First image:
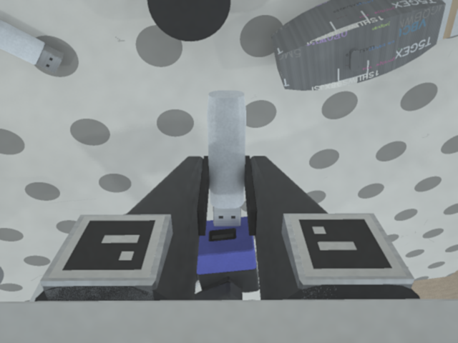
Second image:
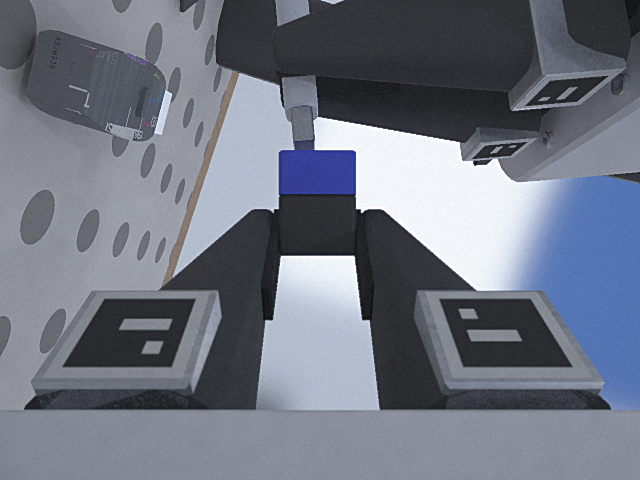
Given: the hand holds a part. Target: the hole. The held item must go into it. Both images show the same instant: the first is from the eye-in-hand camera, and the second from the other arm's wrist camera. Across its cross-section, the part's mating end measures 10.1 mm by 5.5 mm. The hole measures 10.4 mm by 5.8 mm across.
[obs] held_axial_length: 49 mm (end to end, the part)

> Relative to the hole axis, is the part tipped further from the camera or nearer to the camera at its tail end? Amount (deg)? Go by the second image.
8° further
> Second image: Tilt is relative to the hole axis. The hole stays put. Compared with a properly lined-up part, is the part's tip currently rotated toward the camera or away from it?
The tip is rotated 8° toward the camera.
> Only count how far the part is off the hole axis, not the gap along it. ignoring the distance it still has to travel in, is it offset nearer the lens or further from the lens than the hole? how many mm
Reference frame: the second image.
further from the lens, 2.3 mm
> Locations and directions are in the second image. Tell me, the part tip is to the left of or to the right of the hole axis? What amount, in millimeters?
3.2 mm left
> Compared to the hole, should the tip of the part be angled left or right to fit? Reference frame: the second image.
Left.
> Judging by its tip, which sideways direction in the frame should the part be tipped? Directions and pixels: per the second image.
Left
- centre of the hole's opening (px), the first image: (222, 234)
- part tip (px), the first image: (227, 221)
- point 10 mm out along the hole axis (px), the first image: (218, 214)
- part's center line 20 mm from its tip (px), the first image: (226, 175)
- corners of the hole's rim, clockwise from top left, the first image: (208, 230), (236, 227), (236, 239), (208, 241)
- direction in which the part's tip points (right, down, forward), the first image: [0.00, 0.87, 0.49]
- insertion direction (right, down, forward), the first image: [0.13, 0.81, 0.57]
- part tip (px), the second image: (304, 148)
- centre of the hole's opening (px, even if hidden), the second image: (317, 158)
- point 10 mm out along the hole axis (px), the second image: (317, 119)
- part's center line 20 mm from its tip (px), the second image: (298, 75)
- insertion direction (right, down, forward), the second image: [0.00, 1.00, -0.02]
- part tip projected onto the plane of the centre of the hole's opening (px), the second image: (304, 160)
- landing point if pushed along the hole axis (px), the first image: (228, 227)
